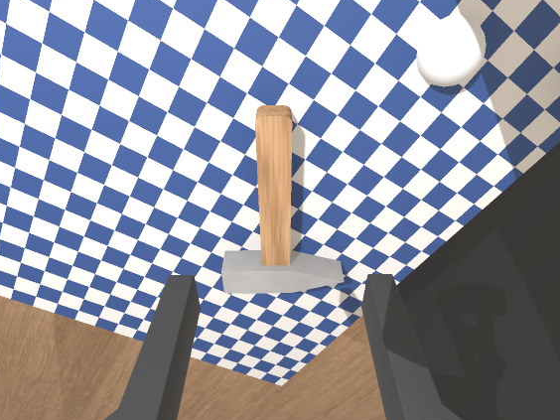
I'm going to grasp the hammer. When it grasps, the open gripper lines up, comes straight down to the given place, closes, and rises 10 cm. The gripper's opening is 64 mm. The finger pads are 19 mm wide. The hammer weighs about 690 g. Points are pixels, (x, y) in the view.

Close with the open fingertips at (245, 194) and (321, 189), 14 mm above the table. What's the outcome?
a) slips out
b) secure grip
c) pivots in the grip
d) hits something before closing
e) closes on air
c
